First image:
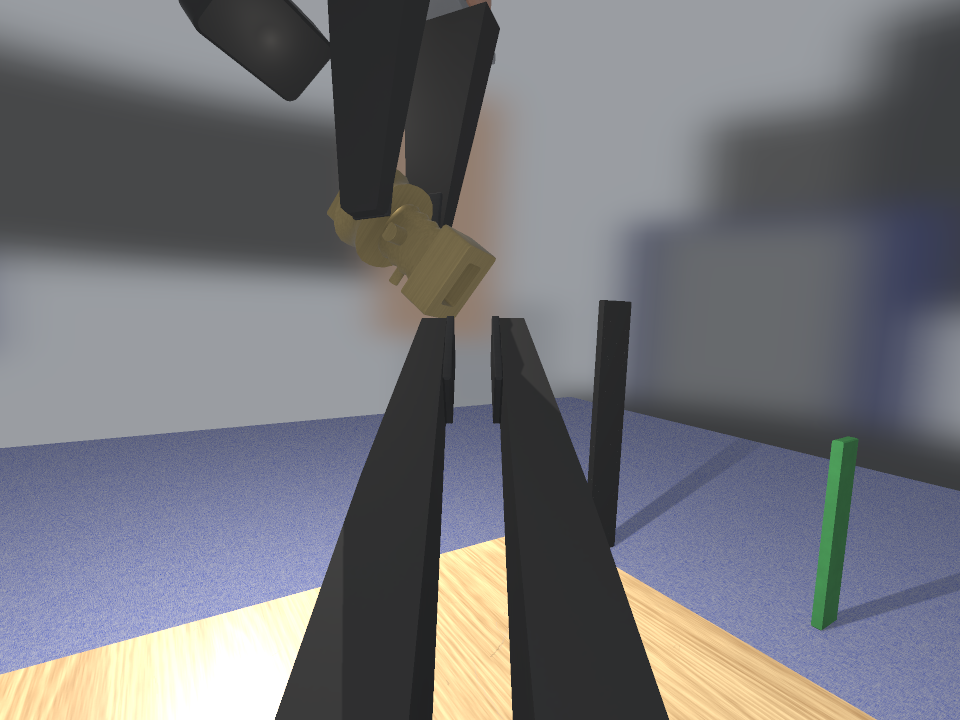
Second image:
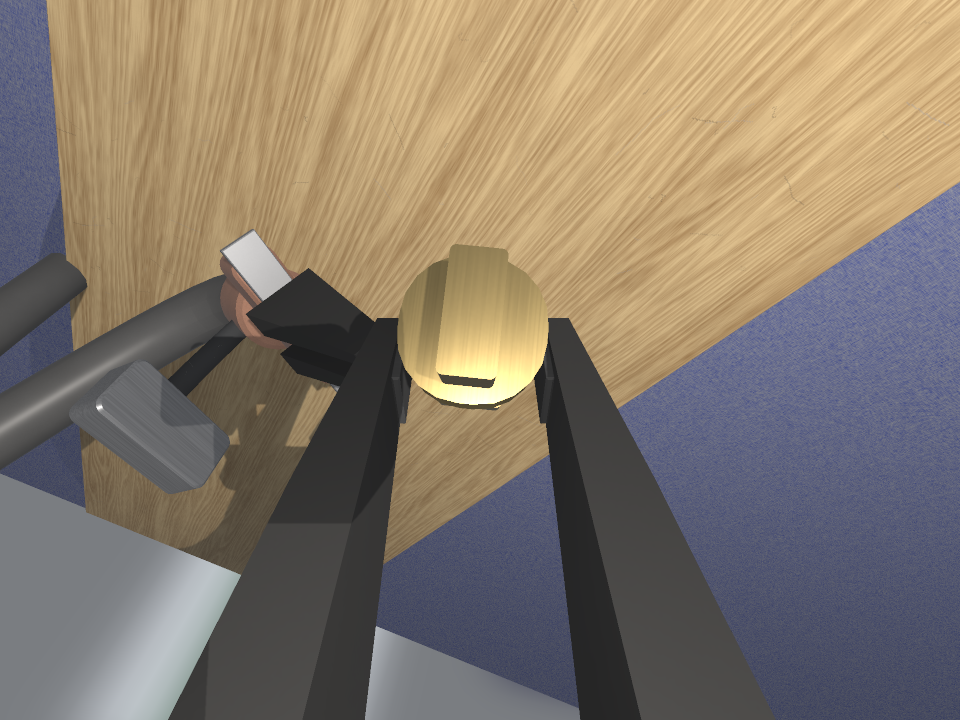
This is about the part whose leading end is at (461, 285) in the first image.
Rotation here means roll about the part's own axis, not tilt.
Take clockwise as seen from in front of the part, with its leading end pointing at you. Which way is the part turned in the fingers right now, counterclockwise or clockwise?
counterclockwise
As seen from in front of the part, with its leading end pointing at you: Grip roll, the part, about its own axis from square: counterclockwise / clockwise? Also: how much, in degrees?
6° counterclockwise
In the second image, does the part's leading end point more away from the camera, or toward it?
away
